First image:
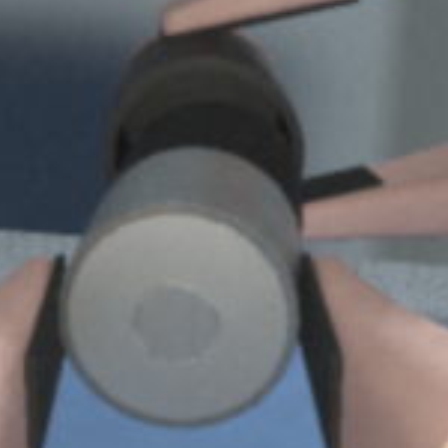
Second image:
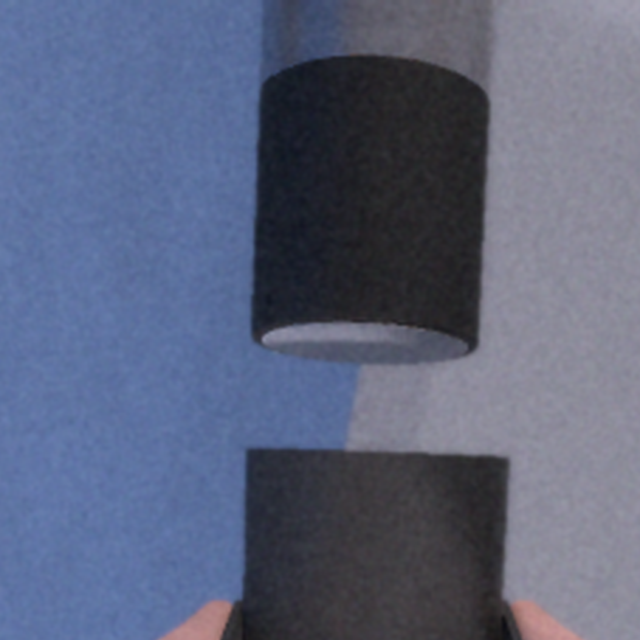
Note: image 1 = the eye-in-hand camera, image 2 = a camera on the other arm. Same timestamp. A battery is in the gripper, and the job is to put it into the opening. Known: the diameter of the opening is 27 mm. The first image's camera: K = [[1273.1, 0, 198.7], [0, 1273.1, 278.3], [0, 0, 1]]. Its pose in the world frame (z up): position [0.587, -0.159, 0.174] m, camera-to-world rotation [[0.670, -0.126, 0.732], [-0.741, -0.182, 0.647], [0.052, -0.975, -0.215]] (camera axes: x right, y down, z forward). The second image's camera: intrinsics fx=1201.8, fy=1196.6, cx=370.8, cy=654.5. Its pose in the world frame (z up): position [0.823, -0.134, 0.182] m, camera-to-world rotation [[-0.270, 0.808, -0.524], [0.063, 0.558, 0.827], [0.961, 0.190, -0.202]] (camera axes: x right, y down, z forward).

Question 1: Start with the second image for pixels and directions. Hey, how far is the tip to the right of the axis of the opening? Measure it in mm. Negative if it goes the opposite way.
-2
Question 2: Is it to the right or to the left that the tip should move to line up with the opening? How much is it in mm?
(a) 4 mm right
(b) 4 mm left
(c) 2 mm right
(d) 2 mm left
c
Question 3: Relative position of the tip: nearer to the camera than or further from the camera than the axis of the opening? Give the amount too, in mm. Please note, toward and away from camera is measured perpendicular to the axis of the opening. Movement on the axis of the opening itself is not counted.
1 mm nearer
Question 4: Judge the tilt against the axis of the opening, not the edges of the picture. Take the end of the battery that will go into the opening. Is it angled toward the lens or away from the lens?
Toward the lens
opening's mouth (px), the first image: (203, 157)
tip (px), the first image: (212, 190)
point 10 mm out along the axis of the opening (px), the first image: (205, 174)
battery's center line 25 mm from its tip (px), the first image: (197, 245)
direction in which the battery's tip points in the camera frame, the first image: [0.08, -0.34, 0.94]
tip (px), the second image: (364, 346)
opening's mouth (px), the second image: (377, 452)
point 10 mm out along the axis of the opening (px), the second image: (380, 363)
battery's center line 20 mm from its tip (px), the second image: (372, 166)
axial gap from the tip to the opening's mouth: 12 mm
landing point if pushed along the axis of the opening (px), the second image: (361, 451)
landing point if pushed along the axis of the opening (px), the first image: (210, 169)
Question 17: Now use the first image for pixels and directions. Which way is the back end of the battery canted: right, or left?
It's canted left.
